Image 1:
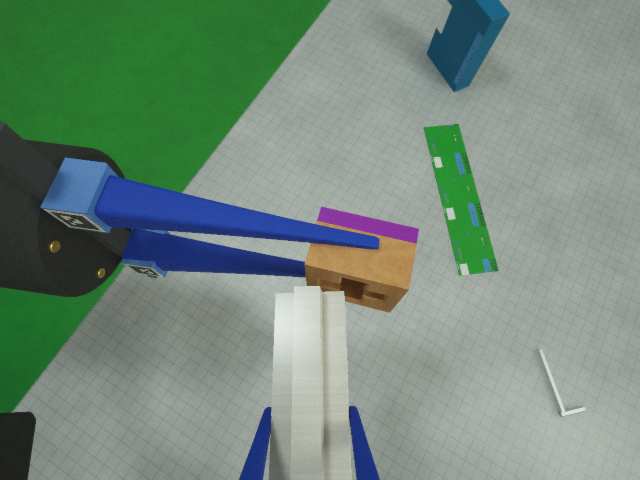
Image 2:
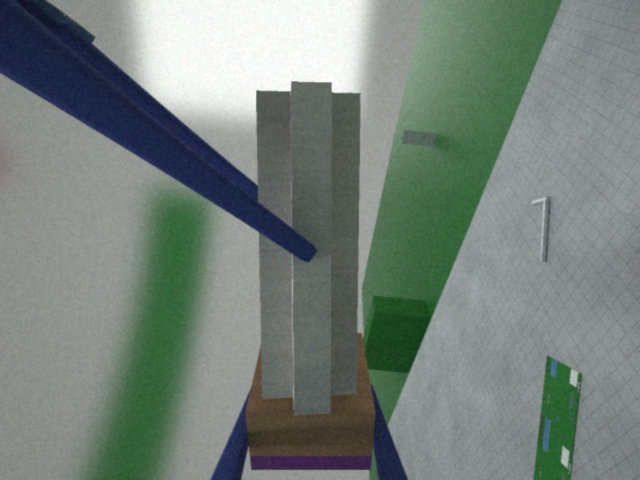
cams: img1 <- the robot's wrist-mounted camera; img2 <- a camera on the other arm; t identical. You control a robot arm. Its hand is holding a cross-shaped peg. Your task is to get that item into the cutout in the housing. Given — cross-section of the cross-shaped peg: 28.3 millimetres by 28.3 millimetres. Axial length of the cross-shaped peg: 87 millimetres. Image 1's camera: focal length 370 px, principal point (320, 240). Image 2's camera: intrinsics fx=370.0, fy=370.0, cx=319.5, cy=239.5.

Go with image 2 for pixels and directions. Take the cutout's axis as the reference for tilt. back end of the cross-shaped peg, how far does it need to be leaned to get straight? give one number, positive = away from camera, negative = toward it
-15°
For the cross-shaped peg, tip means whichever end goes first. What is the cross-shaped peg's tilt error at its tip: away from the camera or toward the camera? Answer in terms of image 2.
The tip is off by 15° toward the camera.
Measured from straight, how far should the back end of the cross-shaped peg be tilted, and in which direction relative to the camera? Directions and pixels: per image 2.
15°, toward the camera
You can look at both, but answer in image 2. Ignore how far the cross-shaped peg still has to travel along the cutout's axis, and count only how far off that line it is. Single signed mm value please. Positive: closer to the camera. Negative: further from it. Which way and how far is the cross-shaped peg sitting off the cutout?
16.2
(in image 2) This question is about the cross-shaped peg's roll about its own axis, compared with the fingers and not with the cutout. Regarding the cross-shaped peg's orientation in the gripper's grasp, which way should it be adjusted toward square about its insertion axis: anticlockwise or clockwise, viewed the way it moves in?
Clockwise
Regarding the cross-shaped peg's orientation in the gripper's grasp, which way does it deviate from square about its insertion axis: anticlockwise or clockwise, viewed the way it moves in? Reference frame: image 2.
Anticlockwise
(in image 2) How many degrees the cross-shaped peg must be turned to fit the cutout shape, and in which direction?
6° clockwise
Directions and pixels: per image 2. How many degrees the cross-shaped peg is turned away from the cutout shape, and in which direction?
6° counterclockwise
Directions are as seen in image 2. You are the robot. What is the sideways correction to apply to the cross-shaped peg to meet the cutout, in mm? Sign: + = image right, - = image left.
+1.0 mm
